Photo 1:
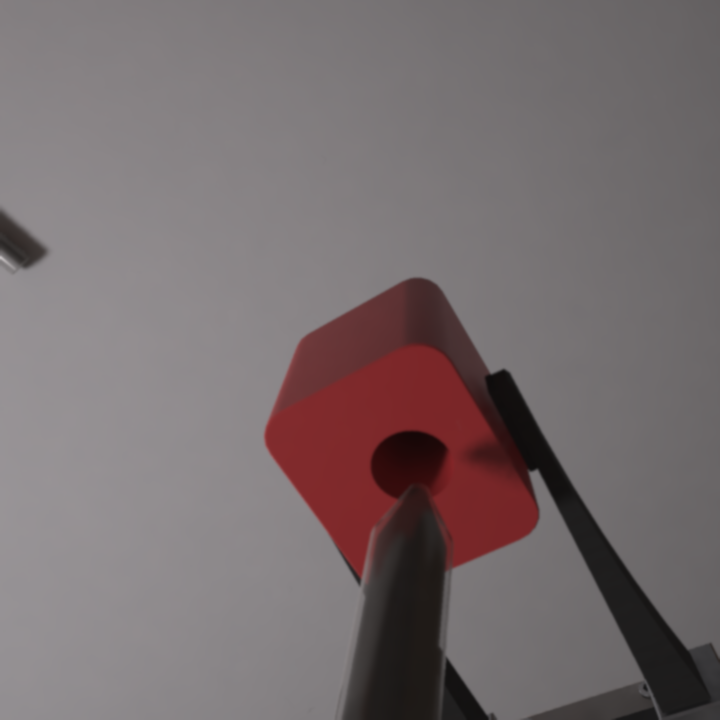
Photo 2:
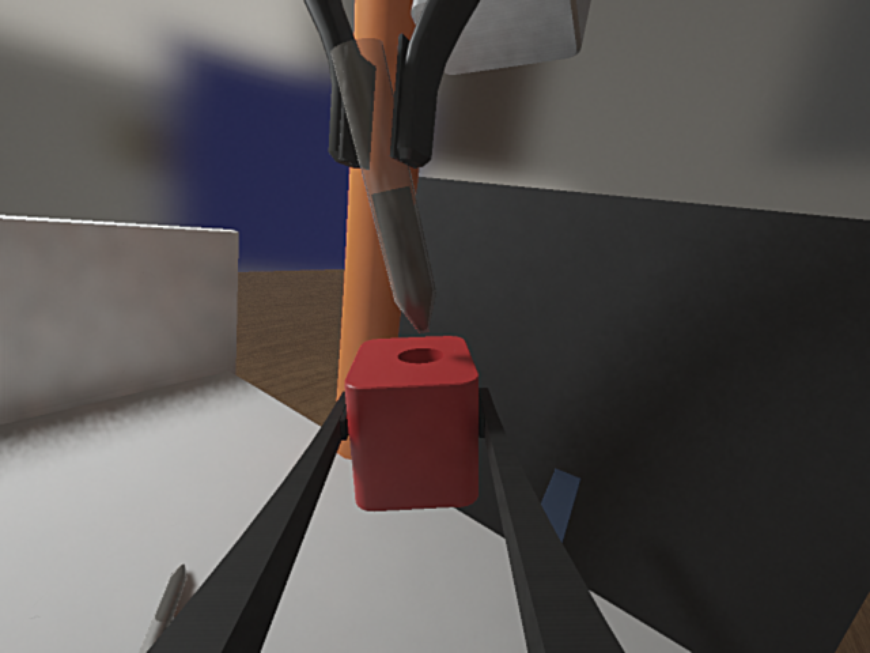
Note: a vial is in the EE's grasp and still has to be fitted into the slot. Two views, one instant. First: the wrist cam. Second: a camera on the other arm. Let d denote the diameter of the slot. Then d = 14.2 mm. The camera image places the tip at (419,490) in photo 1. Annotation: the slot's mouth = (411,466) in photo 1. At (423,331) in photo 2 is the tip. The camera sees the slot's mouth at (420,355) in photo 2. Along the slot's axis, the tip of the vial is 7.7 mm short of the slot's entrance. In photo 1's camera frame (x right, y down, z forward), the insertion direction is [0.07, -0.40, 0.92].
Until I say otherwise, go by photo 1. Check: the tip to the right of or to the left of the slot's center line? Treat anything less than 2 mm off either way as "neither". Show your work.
Tip at (419,490), slot at (411,466)
Gap along the axis ≈ 7.7 mm
Pushed straight in, it lands at (418,464)
Its miss has a component of 6.8 px to the right
Scale that way ≈ 5.88 px/mm
Offset = 6.8 / 5.88 = 1.2 mm
Final answer: neither
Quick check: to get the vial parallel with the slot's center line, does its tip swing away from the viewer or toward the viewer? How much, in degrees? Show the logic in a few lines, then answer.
If it were straight, the vial would be seen about 34° from end-on
It's seen about 44° from end-on
Its back end leans 44 - 34 = 10° away from the viewer, so its tip points toward the viewer
Final answer: 10° away
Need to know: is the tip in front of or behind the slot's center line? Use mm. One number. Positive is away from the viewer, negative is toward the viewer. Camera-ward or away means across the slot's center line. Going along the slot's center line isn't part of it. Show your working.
Photo 1: tip at (419,490), slot at (411,466)
Photo 2: tip at (423,331), slot at (420,355)
Let g be the gap along the axis, d the offset away from photo 1's camera, and s the offset to the right in photo 1
s ≈ 1.2 mm
In photo 1 it looks 3.7 mm out along the axis: 0.53 g + 0.85 d - 0.01 s = 3.7
In photo 2 it looks 7.2 mm out along the axis: 0.94 g - 0.29 d - 0.16 s = 7.2
Solving: g = 7.7 mm, d = -0.4 mm
Final answer: -0.4
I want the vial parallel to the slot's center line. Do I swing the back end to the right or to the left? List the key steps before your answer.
Tip at (419,490)
30 mm back along its center line: (396,657)
If it were straight, that would be at (421,628)
The difference has a component of 26.4 px to the left
At about 8.08 px/mm, that's 26.4 / 8.08 = 3.3 mm
Its back end leans asin(3.3 / 30) = 6° that way, so its tip points to the right
Final answer: Right
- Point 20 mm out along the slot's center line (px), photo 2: (418,290)
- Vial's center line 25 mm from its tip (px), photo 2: (404,249)
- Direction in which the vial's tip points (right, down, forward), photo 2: [0.20, 0.91, 0.36]
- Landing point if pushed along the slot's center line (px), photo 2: (424,355)
